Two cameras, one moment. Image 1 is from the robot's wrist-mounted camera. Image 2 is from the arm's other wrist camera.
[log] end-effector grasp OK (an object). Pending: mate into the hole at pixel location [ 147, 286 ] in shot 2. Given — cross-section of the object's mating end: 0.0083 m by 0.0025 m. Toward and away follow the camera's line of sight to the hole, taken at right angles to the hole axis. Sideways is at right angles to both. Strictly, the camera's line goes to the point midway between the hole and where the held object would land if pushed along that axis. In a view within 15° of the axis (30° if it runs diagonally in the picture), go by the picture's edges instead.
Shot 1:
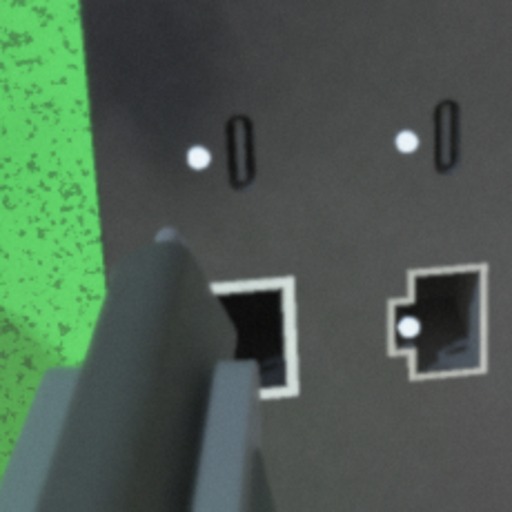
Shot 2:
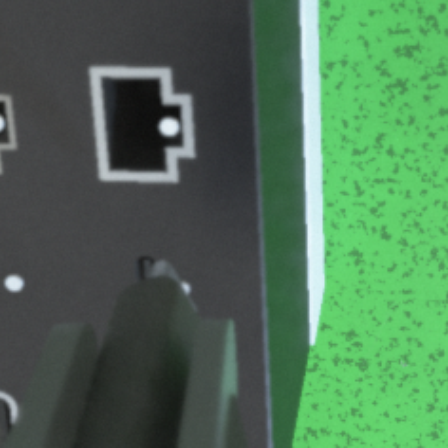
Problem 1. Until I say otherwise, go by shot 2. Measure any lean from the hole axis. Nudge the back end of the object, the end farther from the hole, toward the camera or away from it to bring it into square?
Away from it

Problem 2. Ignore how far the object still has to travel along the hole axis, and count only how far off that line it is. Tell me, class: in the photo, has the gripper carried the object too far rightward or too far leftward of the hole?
It has carried it too far rightward.

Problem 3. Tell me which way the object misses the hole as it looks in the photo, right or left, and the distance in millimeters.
Right, 3 millimeters

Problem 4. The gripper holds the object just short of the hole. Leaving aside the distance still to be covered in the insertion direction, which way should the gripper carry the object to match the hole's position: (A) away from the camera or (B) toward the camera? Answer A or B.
A

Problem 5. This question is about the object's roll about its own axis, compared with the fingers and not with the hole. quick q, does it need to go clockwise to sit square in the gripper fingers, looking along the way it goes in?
yes

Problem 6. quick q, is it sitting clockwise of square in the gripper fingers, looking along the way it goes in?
no

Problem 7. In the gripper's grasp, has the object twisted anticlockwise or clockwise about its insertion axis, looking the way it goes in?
Anticlockwise

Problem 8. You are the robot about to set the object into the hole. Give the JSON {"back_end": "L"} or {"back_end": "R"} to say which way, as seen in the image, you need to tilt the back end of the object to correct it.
{"back_end": "L"}

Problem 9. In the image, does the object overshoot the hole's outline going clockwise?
No.

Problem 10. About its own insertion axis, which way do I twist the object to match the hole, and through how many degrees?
Clockwise, through 23.2 degrees.
